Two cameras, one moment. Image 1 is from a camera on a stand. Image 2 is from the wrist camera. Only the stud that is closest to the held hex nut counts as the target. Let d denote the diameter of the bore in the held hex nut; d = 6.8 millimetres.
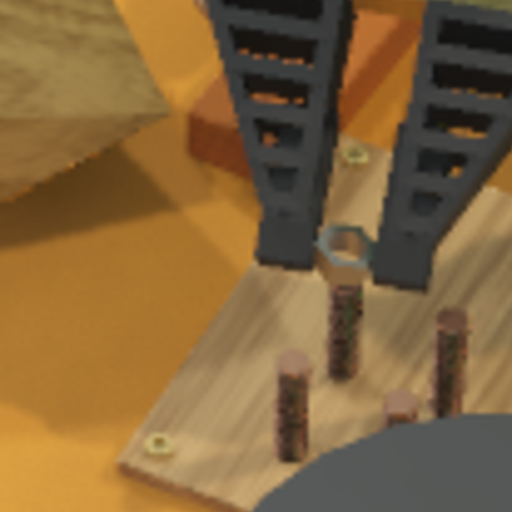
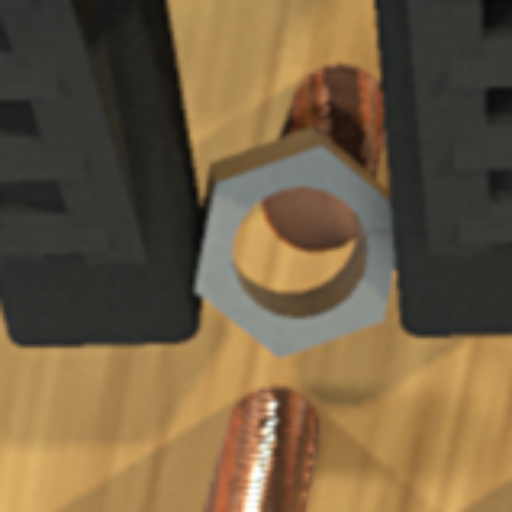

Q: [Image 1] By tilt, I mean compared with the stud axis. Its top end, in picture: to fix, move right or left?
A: left

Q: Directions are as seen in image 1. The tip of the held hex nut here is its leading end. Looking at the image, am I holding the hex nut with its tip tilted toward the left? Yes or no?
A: Yes

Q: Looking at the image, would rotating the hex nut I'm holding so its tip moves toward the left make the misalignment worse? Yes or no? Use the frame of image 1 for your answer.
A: Yes

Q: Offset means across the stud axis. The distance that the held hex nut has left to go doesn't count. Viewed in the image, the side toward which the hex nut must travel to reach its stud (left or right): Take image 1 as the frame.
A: Right
